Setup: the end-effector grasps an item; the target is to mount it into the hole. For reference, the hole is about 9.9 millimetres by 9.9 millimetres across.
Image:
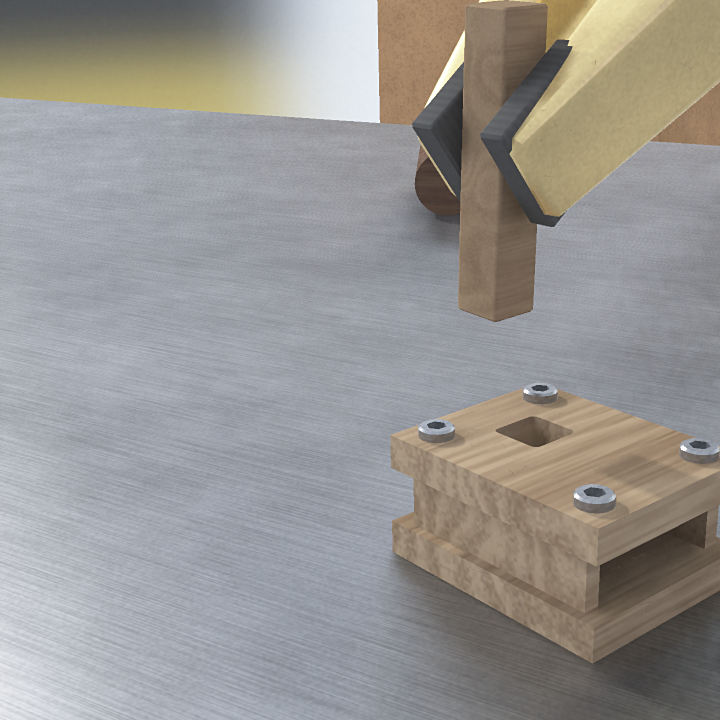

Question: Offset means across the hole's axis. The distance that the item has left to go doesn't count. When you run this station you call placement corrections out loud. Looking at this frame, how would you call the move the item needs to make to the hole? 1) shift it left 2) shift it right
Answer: 2
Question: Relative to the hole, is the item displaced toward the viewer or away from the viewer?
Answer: Away from the viewer
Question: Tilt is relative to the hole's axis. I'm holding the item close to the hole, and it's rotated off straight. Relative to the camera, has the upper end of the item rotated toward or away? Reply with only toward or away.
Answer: toward
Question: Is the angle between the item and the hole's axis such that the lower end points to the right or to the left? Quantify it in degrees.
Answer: 1° left
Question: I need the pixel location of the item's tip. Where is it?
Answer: (495,310)
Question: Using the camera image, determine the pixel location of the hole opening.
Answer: (534,431)
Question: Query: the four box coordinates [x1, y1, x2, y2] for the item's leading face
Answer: [455, 297, 535, 323]
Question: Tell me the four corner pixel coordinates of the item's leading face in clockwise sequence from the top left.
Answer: (455,309), (495,297), (535,311), (495,323)
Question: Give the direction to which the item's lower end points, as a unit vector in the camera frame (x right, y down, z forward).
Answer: [0.01, 0.93, 0.37]
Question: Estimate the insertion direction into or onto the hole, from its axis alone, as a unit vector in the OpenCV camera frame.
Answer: [0.03, 0.94, 0.34]
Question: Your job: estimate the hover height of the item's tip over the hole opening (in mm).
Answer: 18.8
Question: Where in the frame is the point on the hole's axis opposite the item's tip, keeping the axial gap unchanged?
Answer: (537,324)
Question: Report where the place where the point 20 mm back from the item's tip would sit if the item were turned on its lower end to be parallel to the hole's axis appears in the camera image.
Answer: (496,193)
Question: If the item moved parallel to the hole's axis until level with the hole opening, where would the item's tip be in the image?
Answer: (494,412)
